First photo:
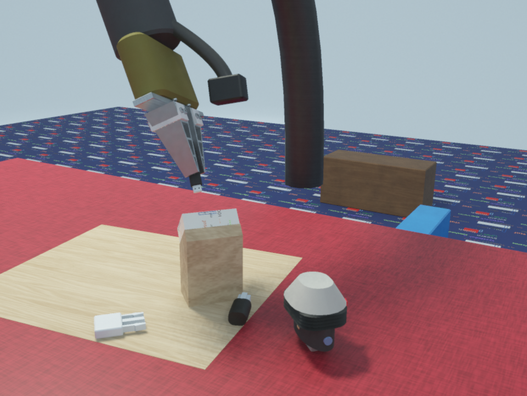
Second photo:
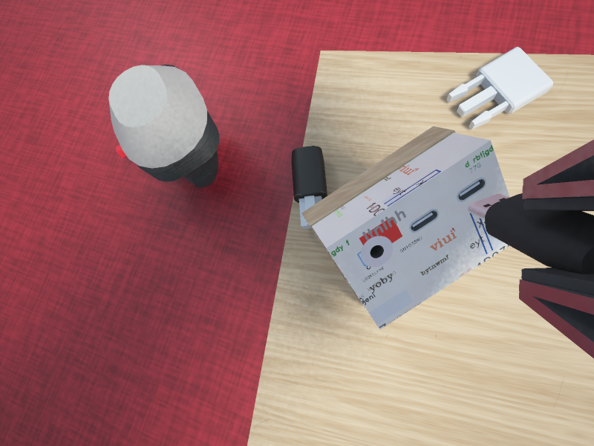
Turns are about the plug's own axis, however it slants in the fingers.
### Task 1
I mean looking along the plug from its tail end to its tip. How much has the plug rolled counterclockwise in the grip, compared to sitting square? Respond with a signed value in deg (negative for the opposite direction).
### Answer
21.9
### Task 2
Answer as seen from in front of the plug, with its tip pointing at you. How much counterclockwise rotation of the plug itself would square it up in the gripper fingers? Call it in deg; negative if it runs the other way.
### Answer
21.9
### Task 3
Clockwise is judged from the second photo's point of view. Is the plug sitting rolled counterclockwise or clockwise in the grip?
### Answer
counterclockwise
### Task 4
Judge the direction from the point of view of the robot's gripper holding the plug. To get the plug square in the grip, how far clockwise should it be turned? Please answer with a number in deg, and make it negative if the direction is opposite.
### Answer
21.9
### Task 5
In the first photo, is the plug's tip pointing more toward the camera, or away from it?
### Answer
toward
